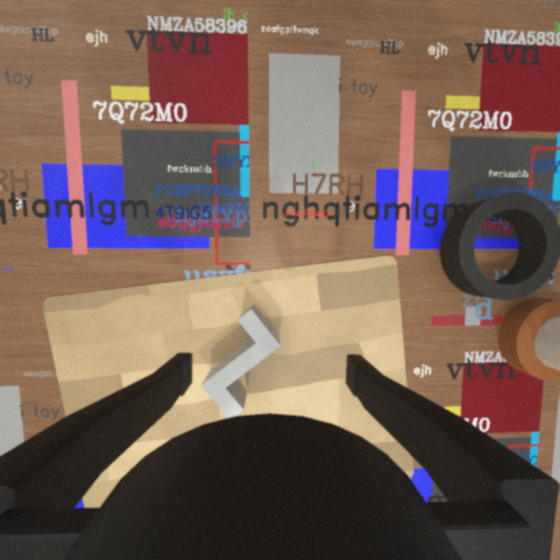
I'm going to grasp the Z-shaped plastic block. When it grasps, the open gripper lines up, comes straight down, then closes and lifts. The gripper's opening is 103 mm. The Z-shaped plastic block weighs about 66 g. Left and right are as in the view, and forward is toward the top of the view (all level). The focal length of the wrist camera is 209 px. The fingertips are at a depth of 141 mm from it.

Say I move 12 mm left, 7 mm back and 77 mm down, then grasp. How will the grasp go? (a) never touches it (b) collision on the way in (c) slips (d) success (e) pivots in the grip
d
